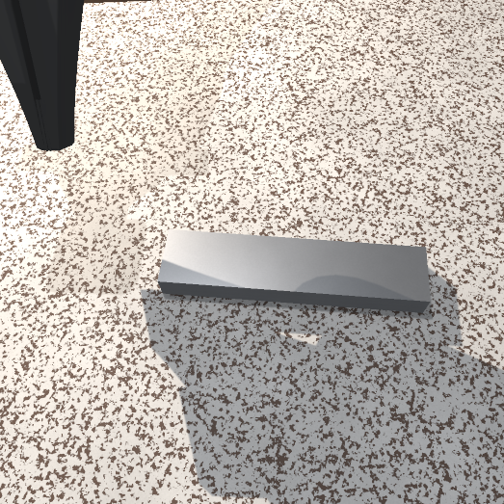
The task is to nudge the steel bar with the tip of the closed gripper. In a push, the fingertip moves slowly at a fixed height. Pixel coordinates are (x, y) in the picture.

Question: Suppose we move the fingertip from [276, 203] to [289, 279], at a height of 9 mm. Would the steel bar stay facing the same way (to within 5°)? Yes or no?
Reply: No
